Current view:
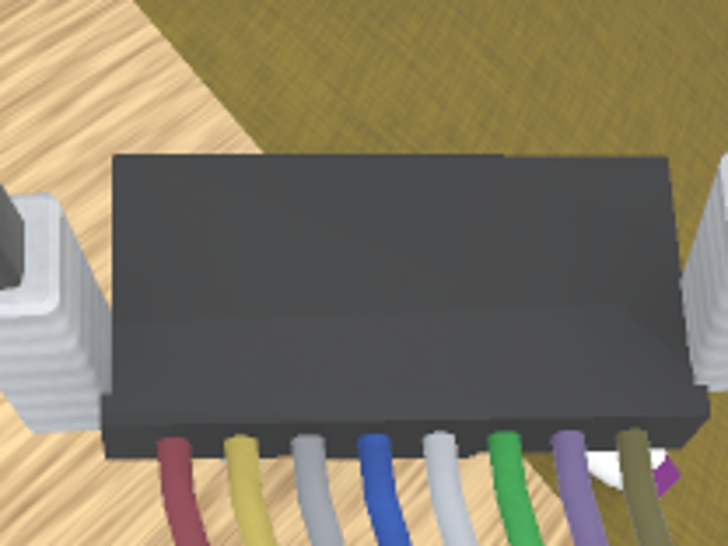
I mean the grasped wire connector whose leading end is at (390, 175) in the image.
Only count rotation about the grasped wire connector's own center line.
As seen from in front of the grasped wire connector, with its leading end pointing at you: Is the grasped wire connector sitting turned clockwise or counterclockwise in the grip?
Counterclockwise
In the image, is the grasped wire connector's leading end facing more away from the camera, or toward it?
Away
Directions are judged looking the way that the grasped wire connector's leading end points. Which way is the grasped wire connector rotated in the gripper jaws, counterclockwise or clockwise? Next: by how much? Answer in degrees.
Clockwise, 8 degrees
